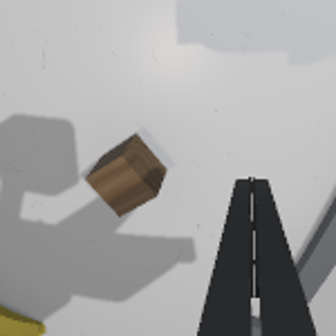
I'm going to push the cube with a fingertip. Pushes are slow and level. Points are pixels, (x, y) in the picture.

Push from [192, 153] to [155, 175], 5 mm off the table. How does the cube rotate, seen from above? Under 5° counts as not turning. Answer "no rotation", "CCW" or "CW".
CW
